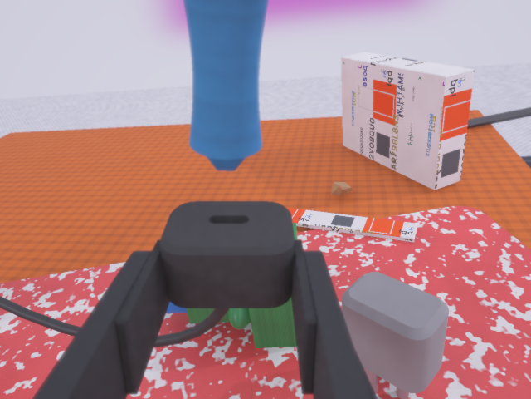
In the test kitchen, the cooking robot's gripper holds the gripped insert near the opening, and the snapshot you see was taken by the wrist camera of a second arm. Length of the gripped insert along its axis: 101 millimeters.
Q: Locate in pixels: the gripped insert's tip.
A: (225, 169)

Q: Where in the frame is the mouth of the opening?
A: (228, 219)

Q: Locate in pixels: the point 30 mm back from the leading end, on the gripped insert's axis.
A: (225, 28)

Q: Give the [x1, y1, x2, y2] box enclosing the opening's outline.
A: [208, 215, 249, 223]

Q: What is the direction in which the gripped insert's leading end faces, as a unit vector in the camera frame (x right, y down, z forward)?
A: [-0.06, 0.74, 0.67]

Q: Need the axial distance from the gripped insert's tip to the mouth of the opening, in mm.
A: 17.0 mm

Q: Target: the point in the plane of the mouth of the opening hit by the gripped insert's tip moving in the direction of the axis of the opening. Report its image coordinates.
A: (228, 235)

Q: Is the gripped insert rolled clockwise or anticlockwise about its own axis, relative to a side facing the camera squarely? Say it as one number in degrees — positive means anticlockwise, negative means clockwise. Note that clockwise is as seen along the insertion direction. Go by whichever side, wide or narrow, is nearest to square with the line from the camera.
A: -3

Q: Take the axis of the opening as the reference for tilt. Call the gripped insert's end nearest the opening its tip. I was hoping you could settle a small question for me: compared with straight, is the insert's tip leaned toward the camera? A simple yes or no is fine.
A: No

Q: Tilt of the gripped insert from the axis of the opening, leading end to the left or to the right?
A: Left

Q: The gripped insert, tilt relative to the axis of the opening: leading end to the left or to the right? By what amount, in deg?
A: Left, 2°

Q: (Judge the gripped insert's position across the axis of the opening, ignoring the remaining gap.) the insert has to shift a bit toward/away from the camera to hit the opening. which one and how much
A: away, 7.1 mm
